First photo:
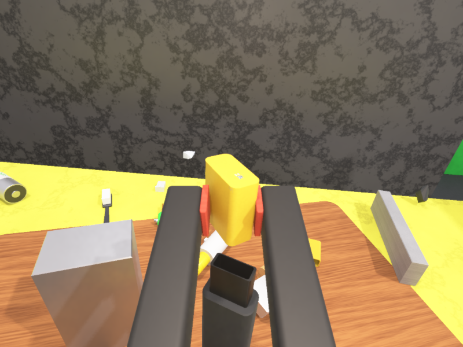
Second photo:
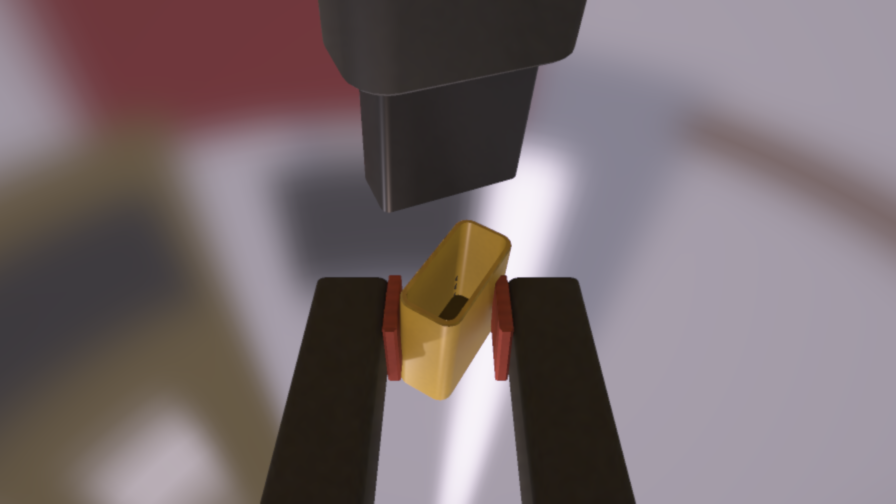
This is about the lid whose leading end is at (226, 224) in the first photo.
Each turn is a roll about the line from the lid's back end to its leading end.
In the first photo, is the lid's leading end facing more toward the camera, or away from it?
Away

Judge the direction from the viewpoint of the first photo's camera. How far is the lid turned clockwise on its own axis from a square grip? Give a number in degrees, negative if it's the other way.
-30
